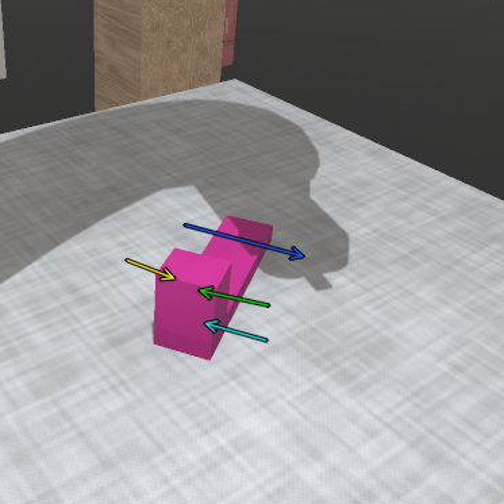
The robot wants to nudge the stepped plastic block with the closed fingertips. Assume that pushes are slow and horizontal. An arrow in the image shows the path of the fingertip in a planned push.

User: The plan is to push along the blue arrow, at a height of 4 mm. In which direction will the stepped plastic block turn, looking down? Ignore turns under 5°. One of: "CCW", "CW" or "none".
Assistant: CW

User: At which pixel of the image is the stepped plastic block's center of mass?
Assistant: [210, 284]

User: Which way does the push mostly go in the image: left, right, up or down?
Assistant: right

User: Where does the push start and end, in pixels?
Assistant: From [185, 225] to [302, 256]
